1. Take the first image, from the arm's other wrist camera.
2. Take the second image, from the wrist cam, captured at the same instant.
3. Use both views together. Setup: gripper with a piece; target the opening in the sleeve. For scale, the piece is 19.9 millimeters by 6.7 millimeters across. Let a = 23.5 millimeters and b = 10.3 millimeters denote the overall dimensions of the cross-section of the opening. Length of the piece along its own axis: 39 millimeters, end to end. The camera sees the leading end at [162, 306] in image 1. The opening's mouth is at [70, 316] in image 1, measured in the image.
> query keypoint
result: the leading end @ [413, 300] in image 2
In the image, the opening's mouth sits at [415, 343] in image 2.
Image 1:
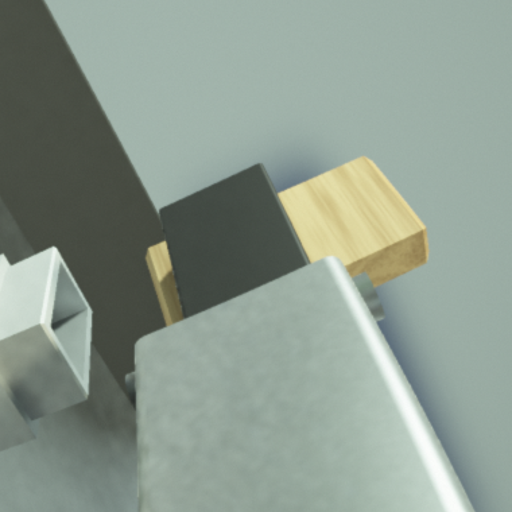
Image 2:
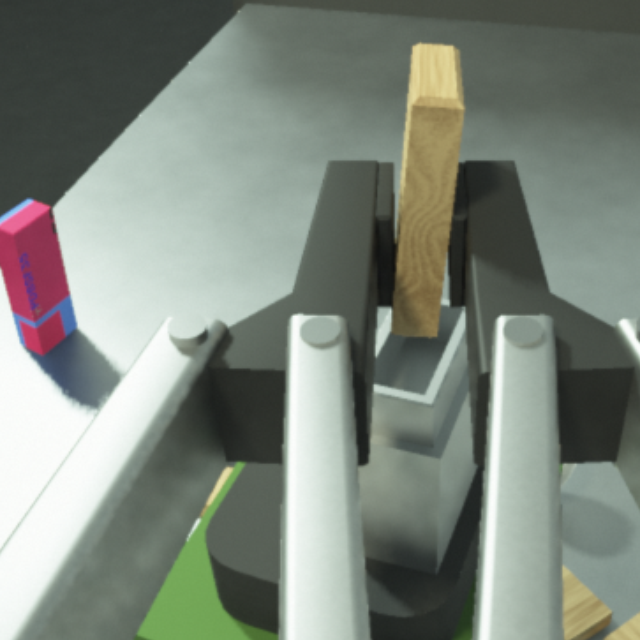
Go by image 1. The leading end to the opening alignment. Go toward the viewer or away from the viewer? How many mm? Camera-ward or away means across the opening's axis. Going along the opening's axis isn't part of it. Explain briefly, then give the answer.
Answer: Image 1: leading end at [162, 306], opening at [70, 316]
Image 2: leading end at [413, 300], opening at [415, 343]
Let g be the gap along the axis, d the offset away from image 1's camera, and s the offset downward in image 1
s ≈ 4.3 mm
In image 1 it looks 12.9 mm out along the axis: 0.97 g + 0.25 d = 12.9
In image 2 it looks -0.4 mm across the axis (right is positive): 0.68 d + 0.74 s = -0.4
Solving: g = 14.7 mm, d = -5.3 mm
So: Away, 5.3 mm

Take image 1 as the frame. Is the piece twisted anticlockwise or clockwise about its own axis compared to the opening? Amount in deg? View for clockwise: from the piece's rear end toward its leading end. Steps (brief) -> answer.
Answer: Across its leading end, its midline runs from [157, 296] to [167, 317]
Matched to the opening, that would run from [156, 293] to [168, 319]
So it's rolled about 17° anticlockwise
So: Anticlockwise, 17 deg

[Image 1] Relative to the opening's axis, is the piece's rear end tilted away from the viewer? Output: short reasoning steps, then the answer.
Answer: If it were straight, the piece would be seen about 82° from end-on
It's seen about 86° from end-on
Its rear end leans 86 - 82 = 4° away from the viewer, so its leading end points toward the viewer
So: Yes

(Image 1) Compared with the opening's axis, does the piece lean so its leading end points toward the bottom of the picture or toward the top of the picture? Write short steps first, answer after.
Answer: Leading end at [162, 306]
30 mm back along its center line: [348, 227]
If it were straight, that would be at [347, 219]
The difference has a component of 8.1 px toward the bottom of the picture
At about 6.75 px/mm, that's 8.1 / 6.75 = 1.2 mm
Its rear end leans asin(1.2 / 30) = 2° that way, so its leading end points toward the top of the picture
So: Up

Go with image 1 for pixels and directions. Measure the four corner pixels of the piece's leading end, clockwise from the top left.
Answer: [145, 258], [155, 279], [180, 359], [170, 338]

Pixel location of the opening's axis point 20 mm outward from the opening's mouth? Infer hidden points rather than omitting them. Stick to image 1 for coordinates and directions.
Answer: [186, 265]

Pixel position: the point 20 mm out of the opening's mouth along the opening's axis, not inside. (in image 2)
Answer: [416, 247]

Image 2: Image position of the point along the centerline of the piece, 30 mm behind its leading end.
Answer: [431, 126]

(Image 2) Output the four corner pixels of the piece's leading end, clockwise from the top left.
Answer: [399, 266], [428, 268], [429, 337], [396, 335]

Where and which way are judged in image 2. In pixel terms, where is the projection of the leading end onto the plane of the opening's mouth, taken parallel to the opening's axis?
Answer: [412, 370]

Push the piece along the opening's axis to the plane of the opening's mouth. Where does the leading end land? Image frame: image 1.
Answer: [73, 345]

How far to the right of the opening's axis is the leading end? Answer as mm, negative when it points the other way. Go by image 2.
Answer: -0.4
